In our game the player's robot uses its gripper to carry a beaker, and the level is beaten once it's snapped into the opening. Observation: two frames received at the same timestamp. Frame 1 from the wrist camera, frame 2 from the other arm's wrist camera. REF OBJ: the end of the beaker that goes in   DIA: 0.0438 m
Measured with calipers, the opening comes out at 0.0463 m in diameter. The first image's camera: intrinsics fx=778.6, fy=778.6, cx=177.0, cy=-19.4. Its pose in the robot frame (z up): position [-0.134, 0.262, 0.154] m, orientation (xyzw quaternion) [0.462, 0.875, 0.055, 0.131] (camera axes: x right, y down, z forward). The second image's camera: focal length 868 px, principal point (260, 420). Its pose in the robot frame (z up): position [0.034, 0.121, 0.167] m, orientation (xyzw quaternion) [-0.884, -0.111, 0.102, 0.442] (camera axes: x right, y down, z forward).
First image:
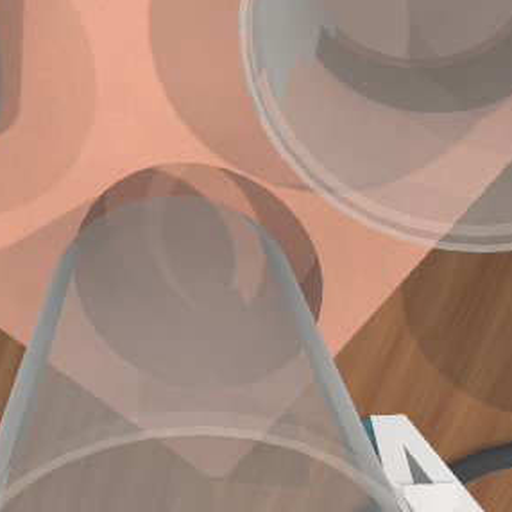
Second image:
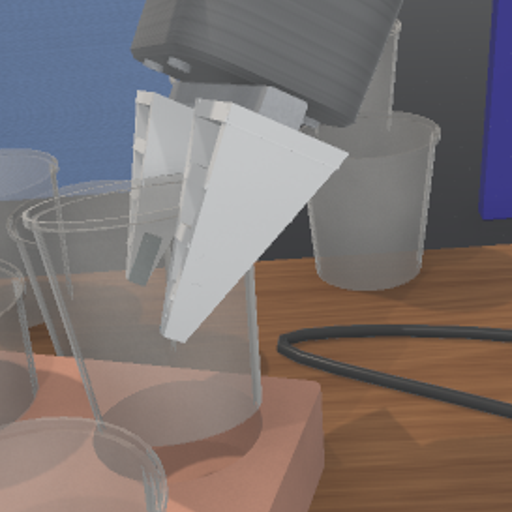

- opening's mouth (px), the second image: (177, 427)
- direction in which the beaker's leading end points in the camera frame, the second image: [0.14, 0.90, 0.40]
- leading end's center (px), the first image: (172, 309)
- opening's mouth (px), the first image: (194, 279)
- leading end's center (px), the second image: (179, 409)
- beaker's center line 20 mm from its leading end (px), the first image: (176, 394)
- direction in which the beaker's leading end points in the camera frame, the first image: [-0.04, -0.22, 0.97]
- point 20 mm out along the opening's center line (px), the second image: (167, 365)
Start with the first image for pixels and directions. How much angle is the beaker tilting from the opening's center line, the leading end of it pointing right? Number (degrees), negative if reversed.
-12.1
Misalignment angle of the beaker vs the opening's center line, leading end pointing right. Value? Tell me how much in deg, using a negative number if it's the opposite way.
-12.1
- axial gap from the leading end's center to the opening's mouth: 7.7 mm
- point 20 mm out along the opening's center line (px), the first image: (174, 353)
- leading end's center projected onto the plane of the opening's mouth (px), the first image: (179, 283)
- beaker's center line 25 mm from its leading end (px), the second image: (162, 319)
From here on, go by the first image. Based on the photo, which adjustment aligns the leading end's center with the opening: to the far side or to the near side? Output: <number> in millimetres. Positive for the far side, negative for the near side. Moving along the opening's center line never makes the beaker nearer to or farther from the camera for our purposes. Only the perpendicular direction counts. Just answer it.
-1.7
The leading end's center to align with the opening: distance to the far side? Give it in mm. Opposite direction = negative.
-1.7
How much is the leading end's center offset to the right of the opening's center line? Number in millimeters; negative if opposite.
-2.3
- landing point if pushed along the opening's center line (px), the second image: (183, 432)
